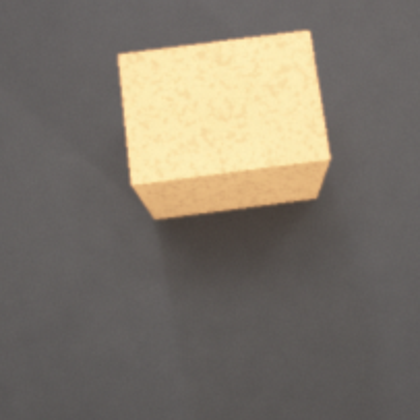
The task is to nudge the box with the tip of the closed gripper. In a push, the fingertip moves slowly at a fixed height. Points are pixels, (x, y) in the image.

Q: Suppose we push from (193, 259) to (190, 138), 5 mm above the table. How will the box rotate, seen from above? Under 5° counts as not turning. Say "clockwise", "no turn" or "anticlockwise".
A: clockwise
